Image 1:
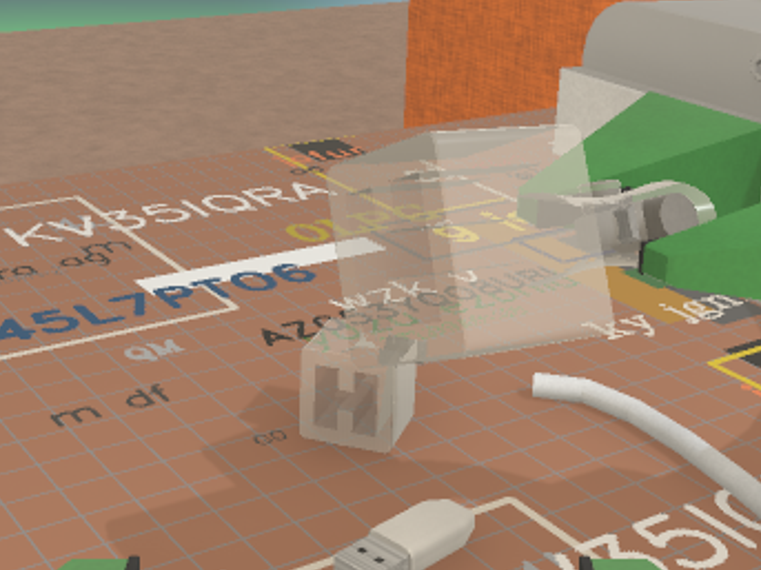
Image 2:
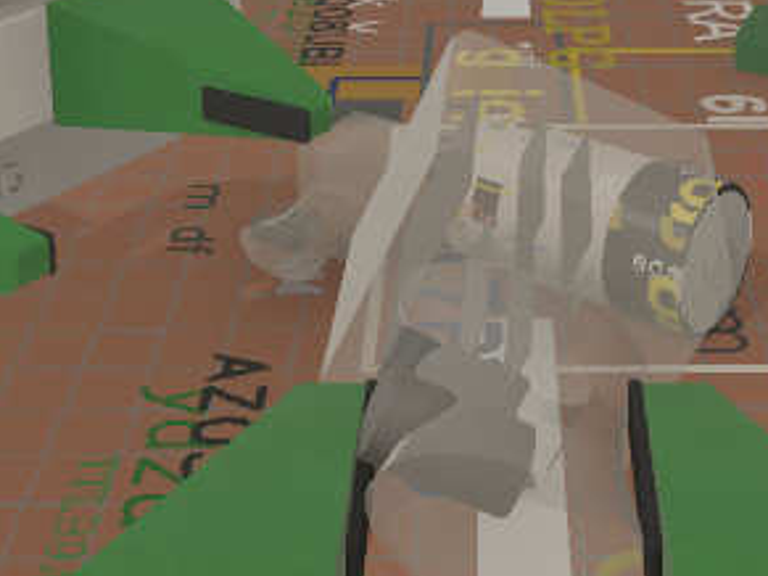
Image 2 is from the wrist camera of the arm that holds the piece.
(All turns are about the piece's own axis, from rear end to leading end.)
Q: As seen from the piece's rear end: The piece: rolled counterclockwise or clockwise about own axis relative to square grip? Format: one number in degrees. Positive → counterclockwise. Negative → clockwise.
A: -25
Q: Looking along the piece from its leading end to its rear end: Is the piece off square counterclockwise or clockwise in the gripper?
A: counterclockwise
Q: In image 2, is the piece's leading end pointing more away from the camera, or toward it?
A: away
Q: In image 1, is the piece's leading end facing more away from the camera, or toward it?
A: toward
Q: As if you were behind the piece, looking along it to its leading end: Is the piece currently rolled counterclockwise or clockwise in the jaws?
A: clockwise
